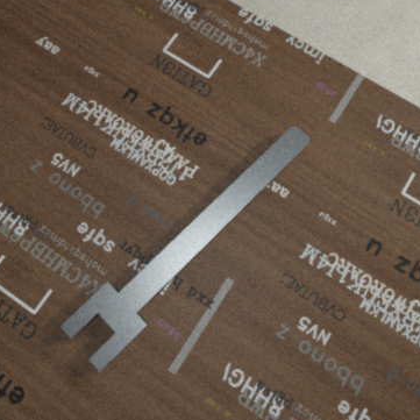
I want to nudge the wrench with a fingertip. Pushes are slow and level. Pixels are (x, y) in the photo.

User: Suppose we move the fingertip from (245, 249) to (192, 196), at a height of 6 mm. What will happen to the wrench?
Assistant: It slides, and turns counterclockwise by about 25° (seen from above).
